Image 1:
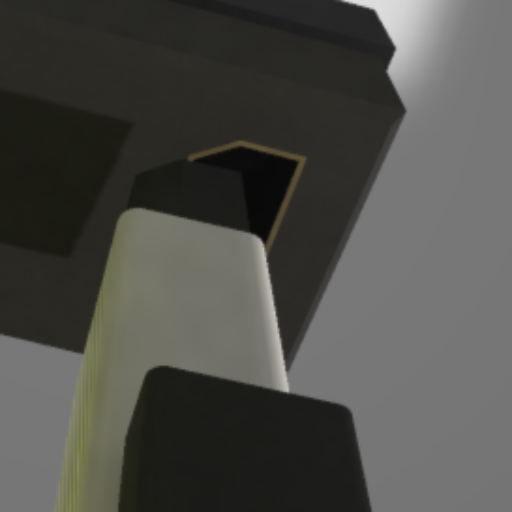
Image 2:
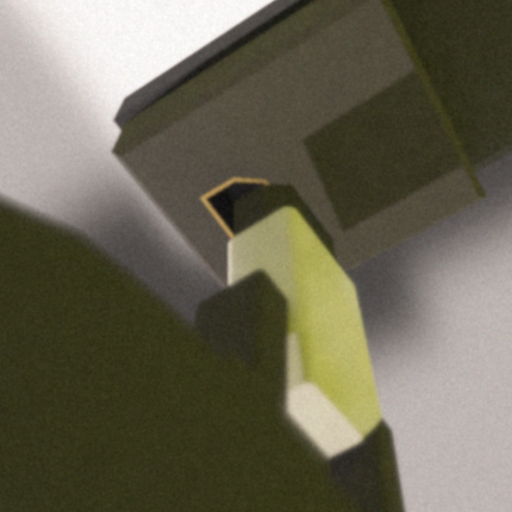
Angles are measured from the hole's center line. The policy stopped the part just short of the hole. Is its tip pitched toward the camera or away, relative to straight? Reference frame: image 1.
Its tip is pitched away from the camera.
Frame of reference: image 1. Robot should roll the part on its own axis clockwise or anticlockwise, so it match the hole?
clockwise
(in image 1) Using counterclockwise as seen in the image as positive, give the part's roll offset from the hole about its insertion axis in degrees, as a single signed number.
2
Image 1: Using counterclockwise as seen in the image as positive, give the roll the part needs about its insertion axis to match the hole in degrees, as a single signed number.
-2
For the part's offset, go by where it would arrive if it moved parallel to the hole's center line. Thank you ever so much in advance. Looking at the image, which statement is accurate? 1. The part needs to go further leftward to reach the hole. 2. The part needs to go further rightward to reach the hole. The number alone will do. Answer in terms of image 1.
2
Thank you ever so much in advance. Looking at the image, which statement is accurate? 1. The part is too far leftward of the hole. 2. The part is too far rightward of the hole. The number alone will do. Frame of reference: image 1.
1
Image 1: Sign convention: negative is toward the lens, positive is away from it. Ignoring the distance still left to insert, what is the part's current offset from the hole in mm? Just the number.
-2.1
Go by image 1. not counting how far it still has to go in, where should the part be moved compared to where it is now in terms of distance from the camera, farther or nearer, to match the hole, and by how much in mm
farther, 2.1 mm
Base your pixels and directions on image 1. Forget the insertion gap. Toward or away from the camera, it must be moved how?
Away from the camera
